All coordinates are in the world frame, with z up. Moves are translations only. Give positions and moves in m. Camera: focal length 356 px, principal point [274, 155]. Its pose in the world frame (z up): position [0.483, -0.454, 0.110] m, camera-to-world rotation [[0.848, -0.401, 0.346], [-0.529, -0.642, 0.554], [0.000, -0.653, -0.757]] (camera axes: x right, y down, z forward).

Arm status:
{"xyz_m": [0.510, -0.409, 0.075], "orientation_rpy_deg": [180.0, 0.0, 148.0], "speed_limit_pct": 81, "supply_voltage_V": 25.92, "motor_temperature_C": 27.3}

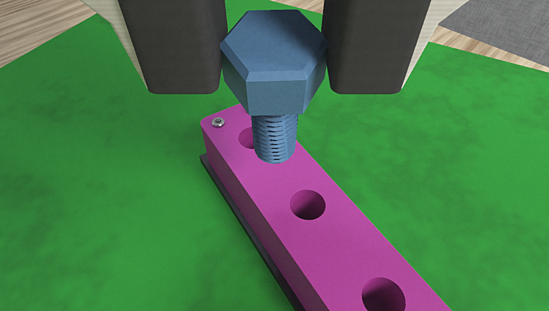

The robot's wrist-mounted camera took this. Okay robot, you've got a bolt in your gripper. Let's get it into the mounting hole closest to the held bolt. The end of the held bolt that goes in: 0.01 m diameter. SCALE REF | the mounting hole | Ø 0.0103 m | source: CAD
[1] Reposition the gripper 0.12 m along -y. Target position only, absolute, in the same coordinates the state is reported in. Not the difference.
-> [0.510, -0.529, 0.075]
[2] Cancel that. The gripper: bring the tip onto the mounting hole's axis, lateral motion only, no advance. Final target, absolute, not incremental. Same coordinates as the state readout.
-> [0.518, -0.414, 0.075]
